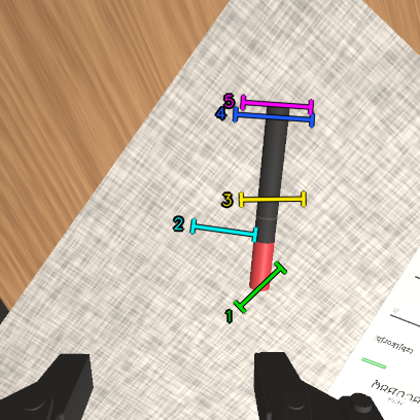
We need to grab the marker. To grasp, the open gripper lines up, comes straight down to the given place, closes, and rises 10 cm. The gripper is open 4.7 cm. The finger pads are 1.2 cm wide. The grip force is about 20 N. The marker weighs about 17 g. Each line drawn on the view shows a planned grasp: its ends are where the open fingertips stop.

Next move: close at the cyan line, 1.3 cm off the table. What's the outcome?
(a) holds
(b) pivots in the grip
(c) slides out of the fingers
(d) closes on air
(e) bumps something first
e
